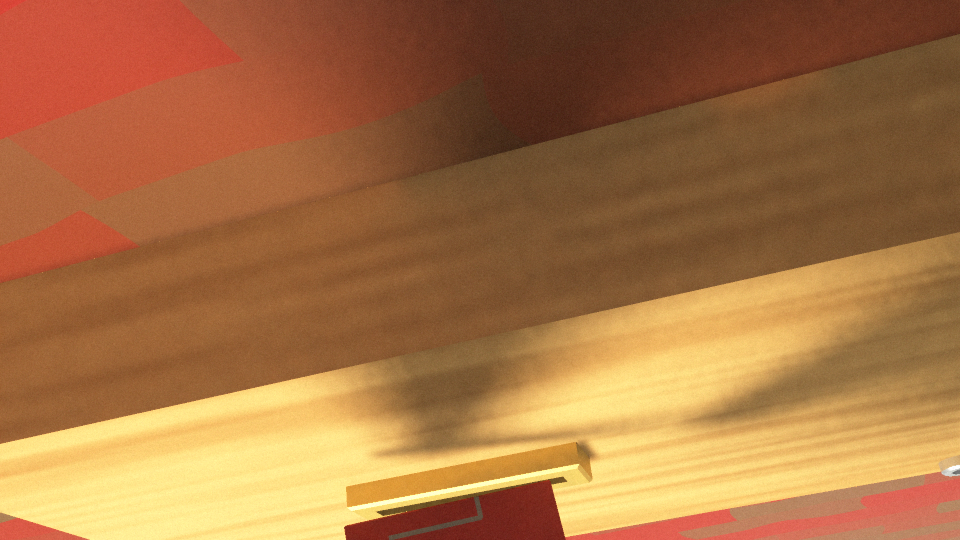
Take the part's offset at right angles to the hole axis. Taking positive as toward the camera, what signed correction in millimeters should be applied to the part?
-10.6 mm
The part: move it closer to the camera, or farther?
Farther
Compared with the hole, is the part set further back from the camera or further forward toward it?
Further forward
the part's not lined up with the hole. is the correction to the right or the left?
to the right
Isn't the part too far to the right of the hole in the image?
No
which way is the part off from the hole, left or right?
left
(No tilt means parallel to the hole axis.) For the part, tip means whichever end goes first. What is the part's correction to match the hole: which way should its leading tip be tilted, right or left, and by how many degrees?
Right, 6.7 degrees
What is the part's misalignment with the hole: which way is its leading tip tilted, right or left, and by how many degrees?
Left, 6.7 degrees
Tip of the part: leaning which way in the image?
Left
